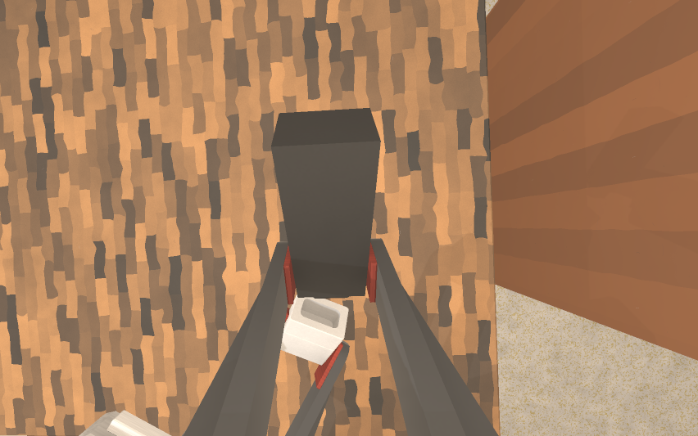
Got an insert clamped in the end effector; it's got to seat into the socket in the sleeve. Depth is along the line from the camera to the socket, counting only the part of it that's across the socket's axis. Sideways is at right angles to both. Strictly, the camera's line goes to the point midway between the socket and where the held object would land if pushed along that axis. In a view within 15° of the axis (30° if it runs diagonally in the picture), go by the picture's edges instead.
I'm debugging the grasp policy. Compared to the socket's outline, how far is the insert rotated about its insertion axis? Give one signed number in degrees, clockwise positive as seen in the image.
-12.6°

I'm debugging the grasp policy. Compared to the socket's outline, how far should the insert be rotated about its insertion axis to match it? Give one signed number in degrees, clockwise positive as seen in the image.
12.6°

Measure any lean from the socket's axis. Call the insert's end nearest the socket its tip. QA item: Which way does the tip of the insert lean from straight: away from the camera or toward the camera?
The tip leans 10.2° away from the camera.

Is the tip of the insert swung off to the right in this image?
Yes.

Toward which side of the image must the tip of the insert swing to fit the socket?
Left

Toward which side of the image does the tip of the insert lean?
Right

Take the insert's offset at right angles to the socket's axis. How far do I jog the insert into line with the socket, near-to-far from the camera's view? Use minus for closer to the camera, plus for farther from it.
-4.6 mm

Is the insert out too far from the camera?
Yes
